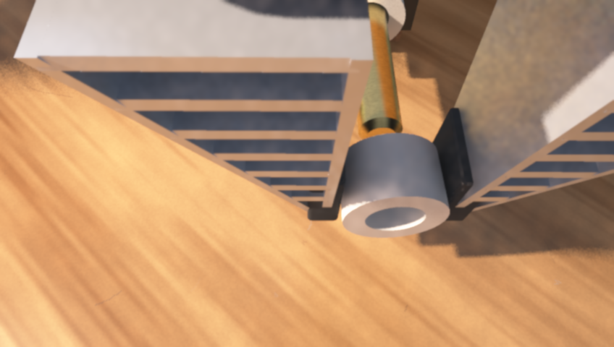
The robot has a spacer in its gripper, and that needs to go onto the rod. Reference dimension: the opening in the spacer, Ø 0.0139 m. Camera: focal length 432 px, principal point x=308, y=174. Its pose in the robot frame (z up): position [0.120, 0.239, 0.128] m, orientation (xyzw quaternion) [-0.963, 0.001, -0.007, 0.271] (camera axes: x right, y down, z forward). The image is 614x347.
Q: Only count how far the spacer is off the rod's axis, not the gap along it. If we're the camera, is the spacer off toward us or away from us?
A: toward us
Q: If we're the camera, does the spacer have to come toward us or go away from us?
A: away from us
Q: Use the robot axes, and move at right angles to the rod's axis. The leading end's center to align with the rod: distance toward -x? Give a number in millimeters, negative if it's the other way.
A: -0.3
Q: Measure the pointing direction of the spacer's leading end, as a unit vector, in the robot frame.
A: [-0.03, 1.00, 0.05]
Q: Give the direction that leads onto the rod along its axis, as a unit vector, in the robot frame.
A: [0.00, 1.00, 0.00]
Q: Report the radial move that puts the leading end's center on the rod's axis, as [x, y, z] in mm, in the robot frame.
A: [0.3, 0.0, -4.8]
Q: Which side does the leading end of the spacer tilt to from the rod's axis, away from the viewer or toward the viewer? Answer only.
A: Toward
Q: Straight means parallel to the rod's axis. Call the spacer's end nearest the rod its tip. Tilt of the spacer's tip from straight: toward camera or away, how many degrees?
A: Toward, 3°
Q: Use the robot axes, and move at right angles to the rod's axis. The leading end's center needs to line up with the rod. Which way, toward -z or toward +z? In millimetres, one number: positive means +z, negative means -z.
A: -4.8
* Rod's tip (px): x=381, y=136
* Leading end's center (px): x=386, y=159
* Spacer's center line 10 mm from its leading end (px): x=391, y=196
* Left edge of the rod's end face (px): x=366, y=138
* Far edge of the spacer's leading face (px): x=389, y=181
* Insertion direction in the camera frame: [-0.01, -0.85, 0.52]
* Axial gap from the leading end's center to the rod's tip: 10.6 mm
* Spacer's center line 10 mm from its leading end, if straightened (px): x=390, y=195
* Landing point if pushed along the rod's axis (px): x=382, y=125
